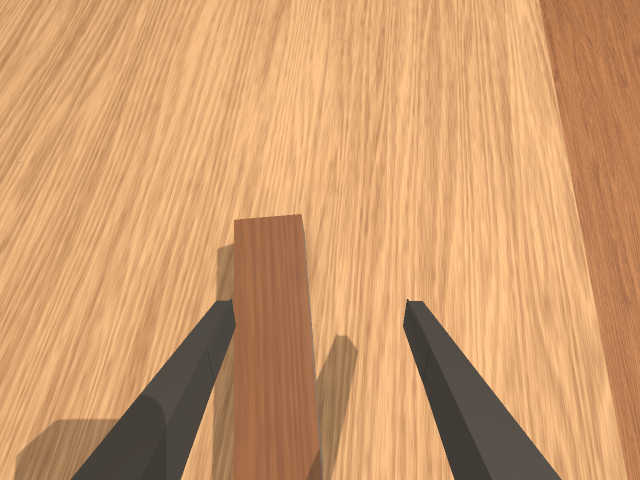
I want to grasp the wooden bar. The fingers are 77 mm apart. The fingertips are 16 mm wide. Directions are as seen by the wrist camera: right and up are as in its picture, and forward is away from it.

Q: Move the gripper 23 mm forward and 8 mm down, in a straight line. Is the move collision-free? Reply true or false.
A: false

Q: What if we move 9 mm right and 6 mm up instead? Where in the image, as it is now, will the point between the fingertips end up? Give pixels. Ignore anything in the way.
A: (338, 299)

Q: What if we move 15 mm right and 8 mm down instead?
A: (351, 330)

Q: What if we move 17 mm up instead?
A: (319, 275)

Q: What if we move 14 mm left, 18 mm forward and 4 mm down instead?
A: (291, 311)

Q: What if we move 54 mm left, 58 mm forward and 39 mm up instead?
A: (235, 229)

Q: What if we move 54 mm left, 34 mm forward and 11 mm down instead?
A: (224, 317)

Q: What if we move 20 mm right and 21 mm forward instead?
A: (357, 303)

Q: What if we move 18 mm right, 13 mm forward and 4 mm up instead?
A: (355, 298)
